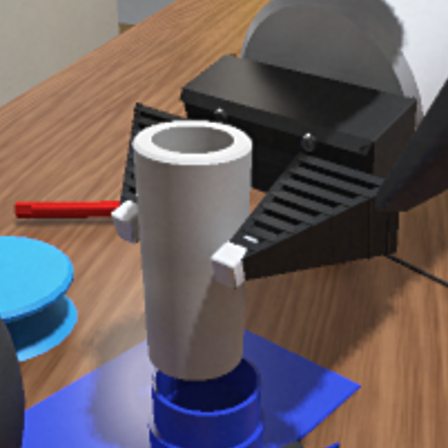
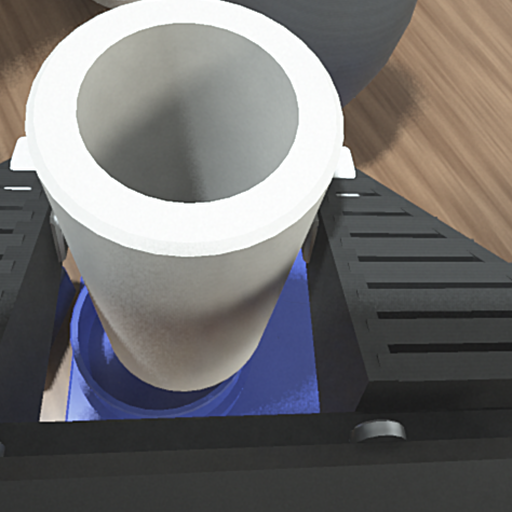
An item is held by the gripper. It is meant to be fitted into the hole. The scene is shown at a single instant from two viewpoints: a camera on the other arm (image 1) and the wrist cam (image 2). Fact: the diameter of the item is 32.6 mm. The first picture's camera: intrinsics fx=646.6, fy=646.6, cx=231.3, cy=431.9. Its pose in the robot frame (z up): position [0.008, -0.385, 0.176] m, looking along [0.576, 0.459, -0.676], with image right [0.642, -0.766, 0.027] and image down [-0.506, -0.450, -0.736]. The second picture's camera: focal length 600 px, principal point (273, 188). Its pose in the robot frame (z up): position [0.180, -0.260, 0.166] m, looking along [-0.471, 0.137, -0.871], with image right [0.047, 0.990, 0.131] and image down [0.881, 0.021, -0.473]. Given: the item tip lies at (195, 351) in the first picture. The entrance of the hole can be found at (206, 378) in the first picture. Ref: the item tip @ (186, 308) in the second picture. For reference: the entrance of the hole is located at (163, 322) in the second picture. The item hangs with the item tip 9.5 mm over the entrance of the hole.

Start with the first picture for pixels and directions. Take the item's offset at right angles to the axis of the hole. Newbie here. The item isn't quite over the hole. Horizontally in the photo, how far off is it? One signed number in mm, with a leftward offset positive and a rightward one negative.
+3.8 mm
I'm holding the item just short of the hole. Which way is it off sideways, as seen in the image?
Left.
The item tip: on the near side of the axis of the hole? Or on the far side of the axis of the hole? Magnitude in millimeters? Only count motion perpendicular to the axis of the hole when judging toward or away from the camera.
3.2 mm to the far side
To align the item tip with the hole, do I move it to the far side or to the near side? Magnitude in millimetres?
3.2 mm to the near side
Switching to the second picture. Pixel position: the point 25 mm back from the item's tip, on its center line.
(187, 264)
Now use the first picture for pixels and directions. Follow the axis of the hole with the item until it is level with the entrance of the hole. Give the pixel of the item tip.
(195, 373)
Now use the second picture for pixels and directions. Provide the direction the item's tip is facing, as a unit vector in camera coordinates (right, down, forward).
[-0.13, 0.47, 0.87]
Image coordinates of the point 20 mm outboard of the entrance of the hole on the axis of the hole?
(160, 293)
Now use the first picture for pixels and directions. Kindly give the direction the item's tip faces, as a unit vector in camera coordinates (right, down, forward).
[-0.03, 0.74, 0.68]
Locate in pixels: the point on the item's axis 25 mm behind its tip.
(194, 287)
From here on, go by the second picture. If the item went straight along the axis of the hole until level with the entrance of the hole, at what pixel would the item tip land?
(186, 321)
